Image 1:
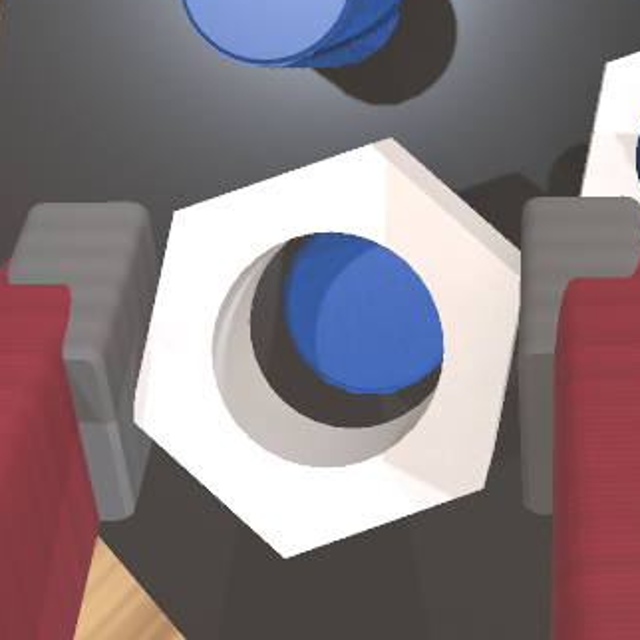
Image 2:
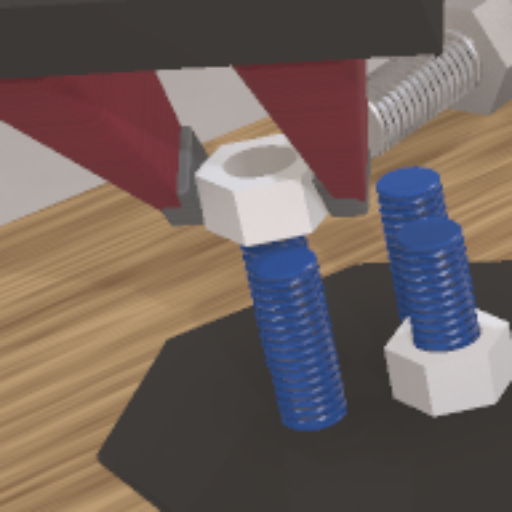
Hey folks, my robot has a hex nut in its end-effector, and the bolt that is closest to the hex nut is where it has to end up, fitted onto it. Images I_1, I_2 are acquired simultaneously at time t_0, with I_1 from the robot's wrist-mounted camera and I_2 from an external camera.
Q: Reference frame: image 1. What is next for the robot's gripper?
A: It's lined up and straight, so guide it straight on.
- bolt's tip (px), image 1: (373, 302)
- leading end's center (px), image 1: (354, 321)
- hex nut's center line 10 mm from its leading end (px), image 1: (335, 341)
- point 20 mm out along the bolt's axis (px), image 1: (341, 338)
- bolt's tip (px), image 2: (282, 260)
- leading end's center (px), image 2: (272, 217)
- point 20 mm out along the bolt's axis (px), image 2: (265, 179)
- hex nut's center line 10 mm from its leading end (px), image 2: (263, 176)
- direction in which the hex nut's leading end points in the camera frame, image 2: [0.08, 0.82, 0.56]
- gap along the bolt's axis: 1.09 cm
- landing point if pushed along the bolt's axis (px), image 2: (281, 260)
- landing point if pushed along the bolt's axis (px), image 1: (370, 303)
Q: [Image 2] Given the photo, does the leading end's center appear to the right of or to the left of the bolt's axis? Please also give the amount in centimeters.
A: left, 0.02 cm
